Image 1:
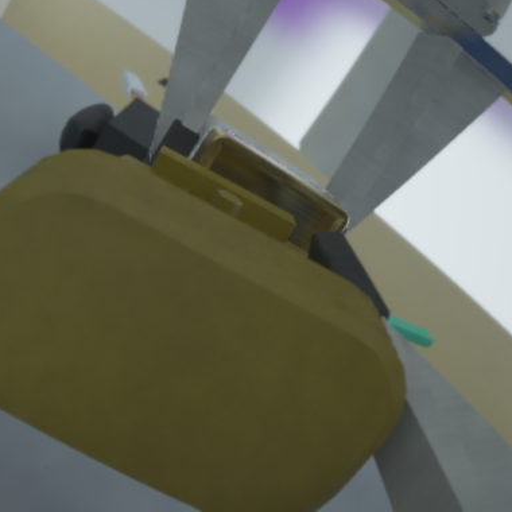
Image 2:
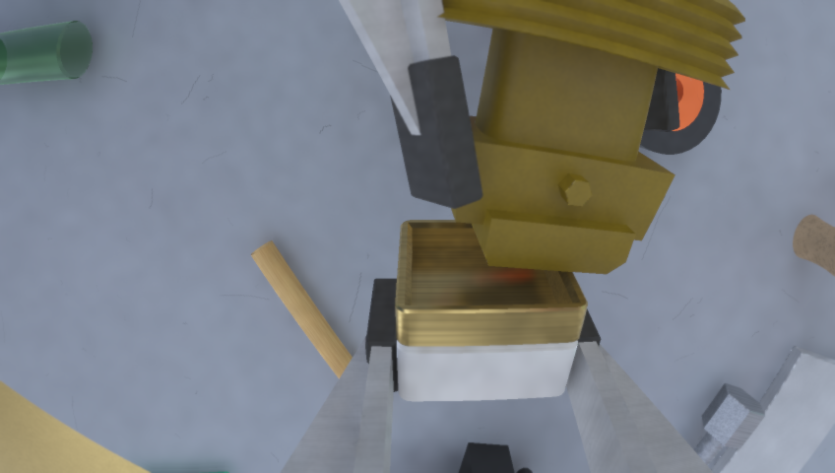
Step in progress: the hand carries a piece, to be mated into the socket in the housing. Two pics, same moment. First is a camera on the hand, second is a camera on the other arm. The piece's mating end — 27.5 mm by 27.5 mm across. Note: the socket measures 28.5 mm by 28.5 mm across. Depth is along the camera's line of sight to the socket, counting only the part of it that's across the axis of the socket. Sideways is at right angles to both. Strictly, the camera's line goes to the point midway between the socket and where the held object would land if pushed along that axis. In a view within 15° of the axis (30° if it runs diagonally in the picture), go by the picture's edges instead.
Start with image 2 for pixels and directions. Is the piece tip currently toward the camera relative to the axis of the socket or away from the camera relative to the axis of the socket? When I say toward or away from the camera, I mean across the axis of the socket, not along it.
Away
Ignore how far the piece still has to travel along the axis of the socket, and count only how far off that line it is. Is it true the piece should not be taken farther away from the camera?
Yes
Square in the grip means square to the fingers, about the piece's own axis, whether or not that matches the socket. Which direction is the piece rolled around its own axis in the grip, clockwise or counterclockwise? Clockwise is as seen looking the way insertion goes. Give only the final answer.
Clockwise
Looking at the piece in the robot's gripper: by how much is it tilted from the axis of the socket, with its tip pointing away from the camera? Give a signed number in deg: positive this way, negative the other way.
-4
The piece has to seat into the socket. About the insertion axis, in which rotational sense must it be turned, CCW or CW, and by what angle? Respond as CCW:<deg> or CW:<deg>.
CW:4
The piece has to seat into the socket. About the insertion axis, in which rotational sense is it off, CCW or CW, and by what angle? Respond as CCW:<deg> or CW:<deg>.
CCW:4
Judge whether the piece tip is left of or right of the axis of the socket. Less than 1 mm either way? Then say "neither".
Right
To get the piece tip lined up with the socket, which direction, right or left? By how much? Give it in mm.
Left, 9.1 mm
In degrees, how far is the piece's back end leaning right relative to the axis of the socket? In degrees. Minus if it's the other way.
7
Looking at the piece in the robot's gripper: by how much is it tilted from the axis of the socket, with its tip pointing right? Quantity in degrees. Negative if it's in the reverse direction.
-7
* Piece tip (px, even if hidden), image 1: (194, 236)
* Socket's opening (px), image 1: (243, 244)
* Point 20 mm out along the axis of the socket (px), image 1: (260, 286)
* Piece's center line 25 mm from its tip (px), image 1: (185, 286)
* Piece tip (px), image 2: (532, 240)
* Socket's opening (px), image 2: (484, 257)
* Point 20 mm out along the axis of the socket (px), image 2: (491, 160)
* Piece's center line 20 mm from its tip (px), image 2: (556, 145)
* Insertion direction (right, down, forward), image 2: [0.00, 0.88, 0.48]
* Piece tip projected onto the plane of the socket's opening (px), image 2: (531, 249)
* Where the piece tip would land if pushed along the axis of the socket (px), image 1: (193, 232)
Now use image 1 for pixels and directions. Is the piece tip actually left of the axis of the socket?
Yes
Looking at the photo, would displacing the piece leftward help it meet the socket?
No
